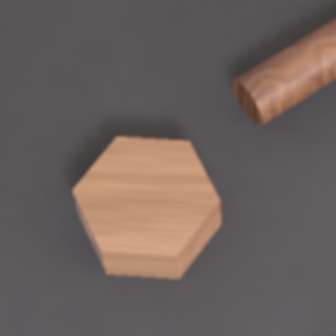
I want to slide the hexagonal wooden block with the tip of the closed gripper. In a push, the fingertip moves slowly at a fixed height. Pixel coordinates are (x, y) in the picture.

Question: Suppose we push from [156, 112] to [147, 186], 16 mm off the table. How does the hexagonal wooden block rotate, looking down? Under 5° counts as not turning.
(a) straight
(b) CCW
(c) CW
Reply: a
